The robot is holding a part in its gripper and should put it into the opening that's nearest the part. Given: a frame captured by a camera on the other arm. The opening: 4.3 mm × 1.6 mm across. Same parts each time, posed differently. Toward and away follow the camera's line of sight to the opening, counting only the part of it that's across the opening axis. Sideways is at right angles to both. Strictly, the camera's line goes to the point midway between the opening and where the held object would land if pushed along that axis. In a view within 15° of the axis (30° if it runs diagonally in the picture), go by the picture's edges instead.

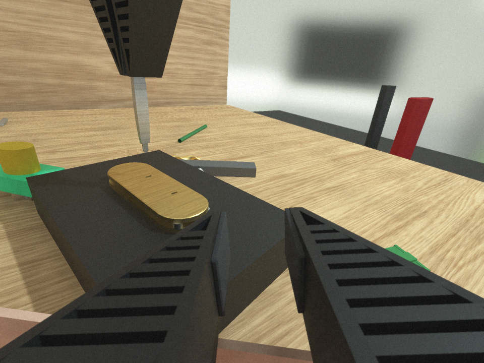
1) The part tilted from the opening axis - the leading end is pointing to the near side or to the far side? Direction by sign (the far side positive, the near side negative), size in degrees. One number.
0.0

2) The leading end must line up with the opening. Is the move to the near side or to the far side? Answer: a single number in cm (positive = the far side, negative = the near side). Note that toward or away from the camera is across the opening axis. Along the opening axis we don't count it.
0.0

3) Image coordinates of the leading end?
[145, 152]

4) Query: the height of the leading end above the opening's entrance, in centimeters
1.7

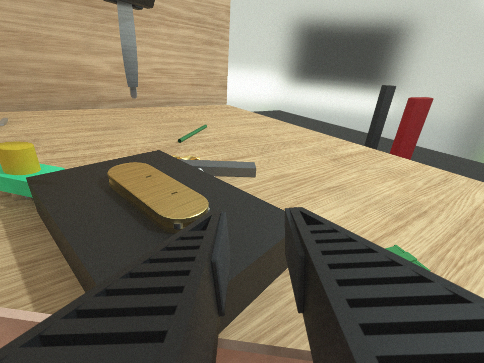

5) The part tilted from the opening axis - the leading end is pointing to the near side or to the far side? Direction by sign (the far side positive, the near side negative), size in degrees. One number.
-0.4

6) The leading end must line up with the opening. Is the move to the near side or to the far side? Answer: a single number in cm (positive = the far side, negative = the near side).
0.1

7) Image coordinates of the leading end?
[134, 98]

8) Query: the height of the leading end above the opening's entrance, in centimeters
5.0

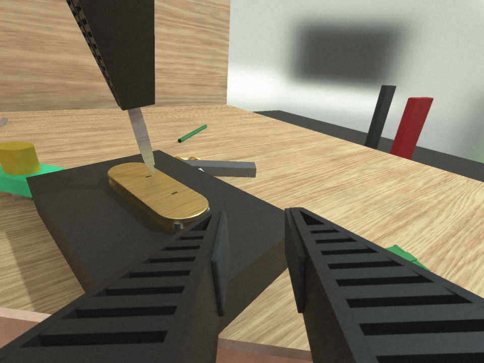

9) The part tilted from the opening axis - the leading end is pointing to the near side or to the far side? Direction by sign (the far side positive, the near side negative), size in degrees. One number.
4.2

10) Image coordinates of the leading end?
[152, 173]

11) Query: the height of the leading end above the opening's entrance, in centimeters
0.2

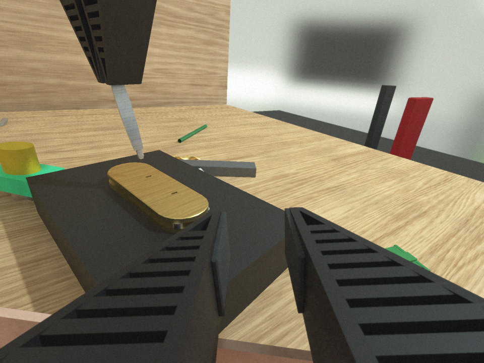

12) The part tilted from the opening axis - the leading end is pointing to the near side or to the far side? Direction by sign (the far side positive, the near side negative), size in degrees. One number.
-6.7

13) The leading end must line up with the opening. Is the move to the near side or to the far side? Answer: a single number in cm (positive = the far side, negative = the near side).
0.1

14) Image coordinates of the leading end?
[141, 158]

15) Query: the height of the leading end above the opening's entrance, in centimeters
1.3
